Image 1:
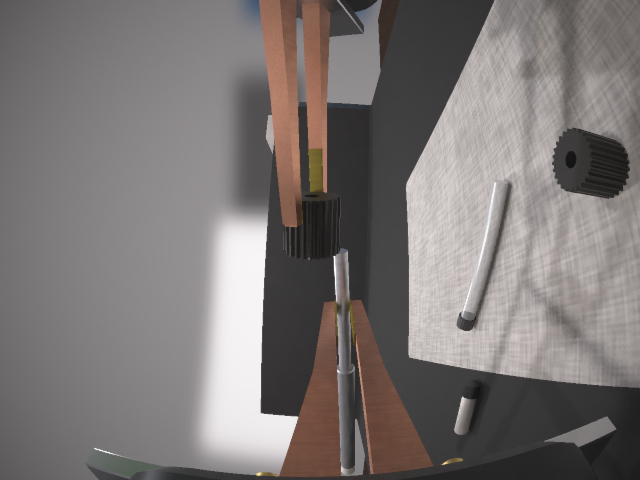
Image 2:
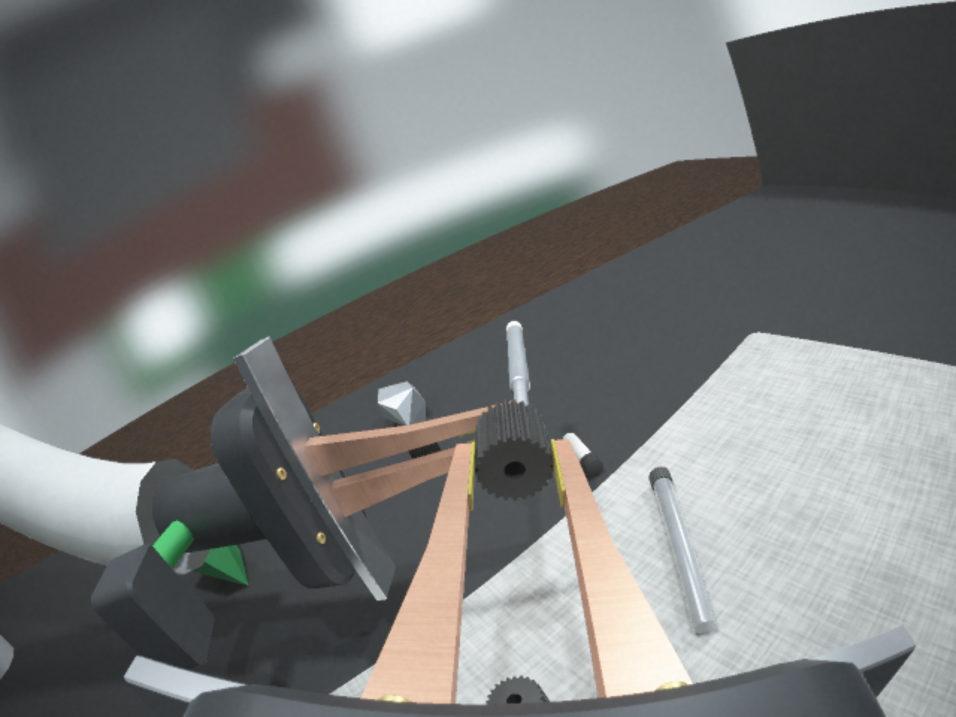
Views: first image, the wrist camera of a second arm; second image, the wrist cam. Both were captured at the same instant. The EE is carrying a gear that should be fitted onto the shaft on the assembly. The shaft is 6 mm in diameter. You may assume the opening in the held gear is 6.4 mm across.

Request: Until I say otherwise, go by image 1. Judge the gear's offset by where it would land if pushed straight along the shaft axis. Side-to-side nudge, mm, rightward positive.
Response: 11.9 mm
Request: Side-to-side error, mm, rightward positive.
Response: -11.9 mm
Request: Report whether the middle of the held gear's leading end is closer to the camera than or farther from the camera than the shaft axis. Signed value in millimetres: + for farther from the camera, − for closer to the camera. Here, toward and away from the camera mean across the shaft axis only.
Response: -1.3
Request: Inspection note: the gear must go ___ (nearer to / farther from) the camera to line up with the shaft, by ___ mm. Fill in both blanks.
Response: Farther from, 1.3 mm
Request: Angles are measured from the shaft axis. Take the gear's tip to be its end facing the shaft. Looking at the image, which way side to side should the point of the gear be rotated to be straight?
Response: Right
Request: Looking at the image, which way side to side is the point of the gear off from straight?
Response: Left
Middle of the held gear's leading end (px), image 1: (311, 249)
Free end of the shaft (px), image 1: (340, 251)
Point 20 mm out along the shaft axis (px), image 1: (338, 203)
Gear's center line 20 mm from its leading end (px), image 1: (312, 201)
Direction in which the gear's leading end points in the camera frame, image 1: [-0.02, 0.95, 0.30]
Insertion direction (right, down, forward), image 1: [0.07, 0.95, 0.31]
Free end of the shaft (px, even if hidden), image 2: (526, 455)
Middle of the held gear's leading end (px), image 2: (510, 430)
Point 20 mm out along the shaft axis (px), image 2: (528, 487)
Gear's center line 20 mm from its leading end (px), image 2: (514, 465)
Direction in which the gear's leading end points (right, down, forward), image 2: [0.00, -0.39, 0.92]
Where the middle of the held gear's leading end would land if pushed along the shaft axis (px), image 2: (510, 427)
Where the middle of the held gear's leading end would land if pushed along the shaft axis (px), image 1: (311, 253)
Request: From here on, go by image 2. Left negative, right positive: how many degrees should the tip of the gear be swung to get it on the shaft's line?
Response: 2°
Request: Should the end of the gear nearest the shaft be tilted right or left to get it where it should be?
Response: right
